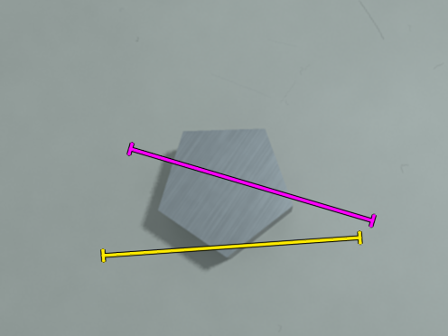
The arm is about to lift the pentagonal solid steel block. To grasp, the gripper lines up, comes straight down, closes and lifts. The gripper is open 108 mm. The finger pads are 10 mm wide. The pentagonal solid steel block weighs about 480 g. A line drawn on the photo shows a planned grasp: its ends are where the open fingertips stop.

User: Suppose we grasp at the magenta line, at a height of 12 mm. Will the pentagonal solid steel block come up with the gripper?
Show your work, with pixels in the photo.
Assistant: Open fingertips: (130, 148) and (372, 220)
Way in: clear.
The fingers overlap it by 21 mm from their tips.
Width at the pads: 50 mm
Once gripped, the pads press on it about 10° from head-on.
Weight: about 480 g
Center of mass: (228, 190), 6 mm horizontally from the middle of where it's gripped
The pads can hold that.
Answer: Yes.
